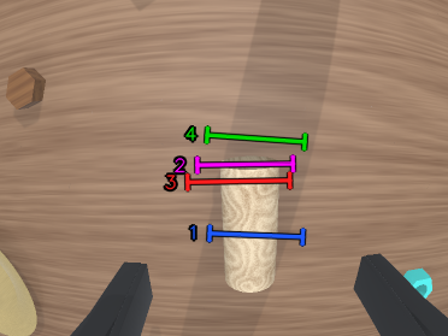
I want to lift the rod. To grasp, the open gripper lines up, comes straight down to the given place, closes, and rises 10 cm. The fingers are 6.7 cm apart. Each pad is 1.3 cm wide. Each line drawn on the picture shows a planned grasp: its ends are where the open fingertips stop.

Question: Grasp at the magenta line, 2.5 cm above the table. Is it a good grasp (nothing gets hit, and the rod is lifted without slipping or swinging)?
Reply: Yes
